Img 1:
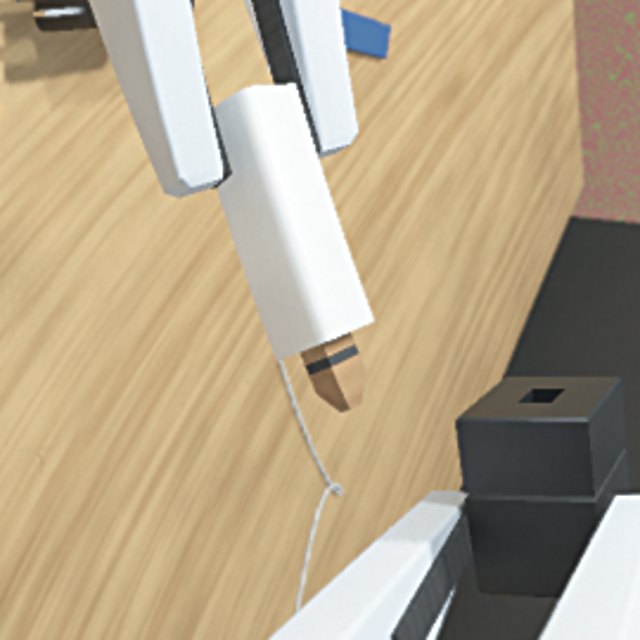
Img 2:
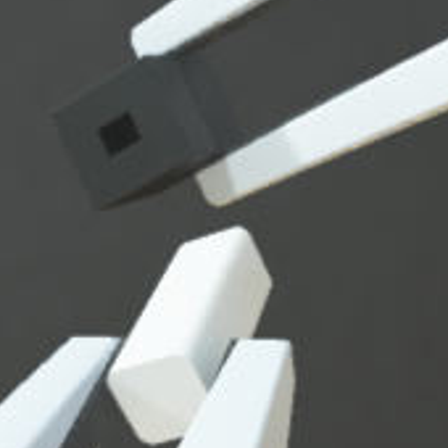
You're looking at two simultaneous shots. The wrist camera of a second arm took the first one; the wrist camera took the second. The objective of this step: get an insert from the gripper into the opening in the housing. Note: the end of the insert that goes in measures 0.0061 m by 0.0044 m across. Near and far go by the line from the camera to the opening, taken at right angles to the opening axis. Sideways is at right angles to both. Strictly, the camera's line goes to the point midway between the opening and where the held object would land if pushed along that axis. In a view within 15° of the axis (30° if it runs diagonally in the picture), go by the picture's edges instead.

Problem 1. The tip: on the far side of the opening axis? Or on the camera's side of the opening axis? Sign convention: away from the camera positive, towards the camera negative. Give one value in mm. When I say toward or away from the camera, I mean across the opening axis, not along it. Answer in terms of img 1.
-0.8

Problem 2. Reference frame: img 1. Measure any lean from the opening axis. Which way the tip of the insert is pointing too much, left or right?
It points too much to the right.

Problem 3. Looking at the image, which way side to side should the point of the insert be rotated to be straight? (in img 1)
Left

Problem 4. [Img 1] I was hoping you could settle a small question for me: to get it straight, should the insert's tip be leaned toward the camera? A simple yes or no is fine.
No

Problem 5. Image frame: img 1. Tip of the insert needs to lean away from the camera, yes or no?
Yes

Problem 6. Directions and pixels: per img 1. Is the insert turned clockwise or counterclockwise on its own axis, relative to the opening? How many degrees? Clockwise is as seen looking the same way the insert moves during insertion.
clockwise, 9°

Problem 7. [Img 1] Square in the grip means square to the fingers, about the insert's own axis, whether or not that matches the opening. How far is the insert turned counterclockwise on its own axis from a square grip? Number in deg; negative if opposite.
18
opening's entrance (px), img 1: [541, 395]
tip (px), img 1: [351, 408]
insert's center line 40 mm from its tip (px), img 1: [250, 117]
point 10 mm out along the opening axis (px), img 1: [536, 322]
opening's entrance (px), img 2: [119, 134]
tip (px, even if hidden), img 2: [239, 239]
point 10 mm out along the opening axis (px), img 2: [88, 139]
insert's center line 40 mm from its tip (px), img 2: [168, 390]
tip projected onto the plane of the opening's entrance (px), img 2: [242, 237]
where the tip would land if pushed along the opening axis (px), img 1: [353, 419]

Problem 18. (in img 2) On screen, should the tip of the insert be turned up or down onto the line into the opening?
down
